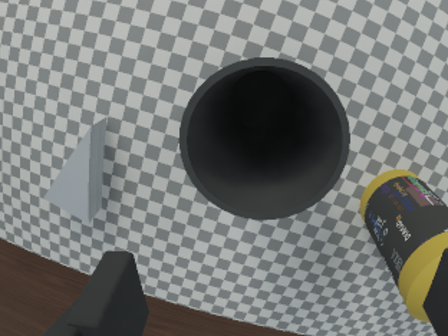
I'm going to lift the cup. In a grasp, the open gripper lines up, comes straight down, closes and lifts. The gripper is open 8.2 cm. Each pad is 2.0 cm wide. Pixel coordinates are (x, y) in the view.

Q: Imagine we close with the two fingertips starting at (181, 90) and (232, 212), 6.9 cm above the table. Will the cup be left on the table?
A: Yes.
